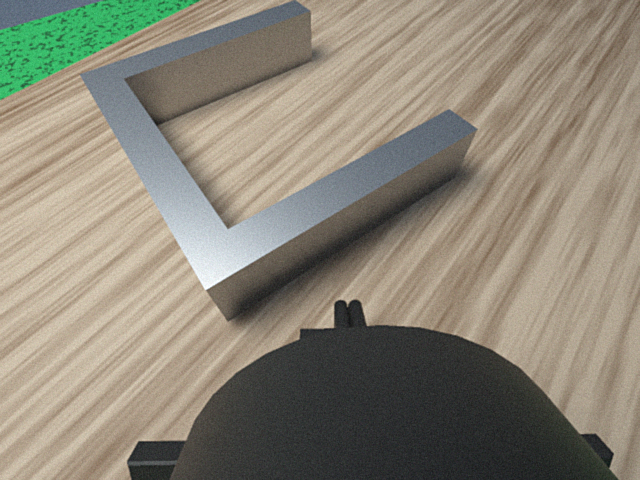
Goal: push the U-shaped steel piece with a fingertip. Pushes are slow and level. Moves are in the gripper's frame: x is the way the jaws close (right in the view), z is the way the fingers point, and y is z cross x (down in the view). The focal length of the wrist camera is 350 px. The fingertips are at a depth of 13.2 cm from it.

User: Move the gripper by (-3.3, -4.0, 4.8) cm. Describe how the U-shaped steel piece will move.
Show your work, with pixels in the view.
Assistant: The push goes from (347, 323) to (269, 195).
In the view, it goes mostly up.
The center of mass is at (239, 140). Projected to the push's height, it's at (237, 133).
The push's line passes through the center of mass.
Pushing up, through the center of mass, slides it with almost no turn.
Answer: It slides along with almost no turn.
